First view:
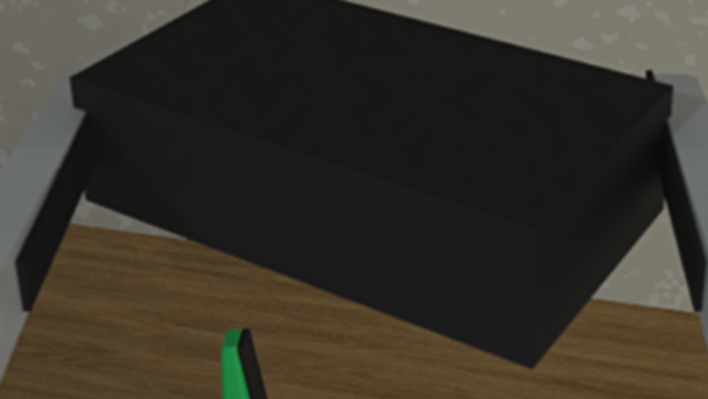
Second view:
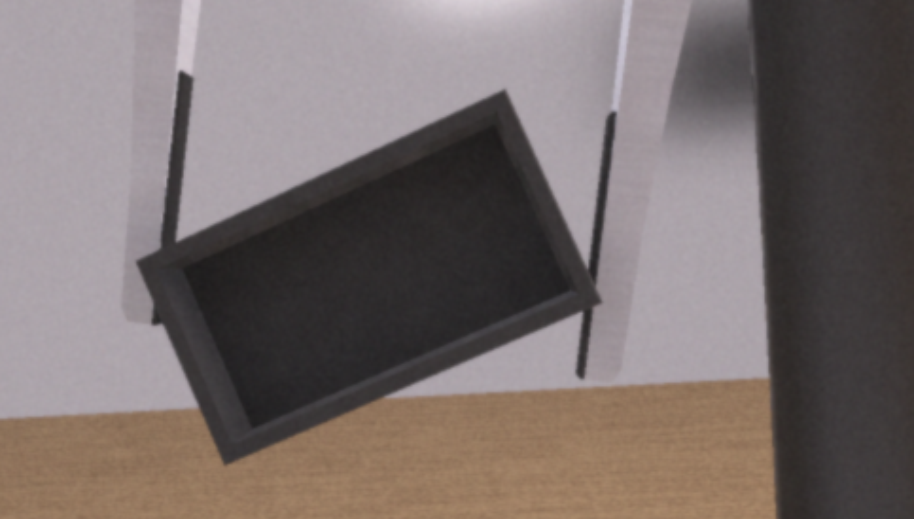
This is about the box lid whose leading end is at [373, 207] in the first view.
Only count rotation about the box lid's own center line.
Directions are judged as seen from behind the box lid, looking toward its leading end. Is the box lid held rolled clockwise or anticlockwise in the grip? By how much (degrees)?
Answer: 31 degrees clockwise
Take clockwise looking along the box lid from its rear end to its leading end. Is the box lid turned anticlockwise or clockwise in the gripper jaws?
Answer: clockwise
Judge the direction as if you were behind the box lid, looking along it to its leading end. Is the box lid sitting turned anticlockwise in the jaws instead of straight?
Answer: no
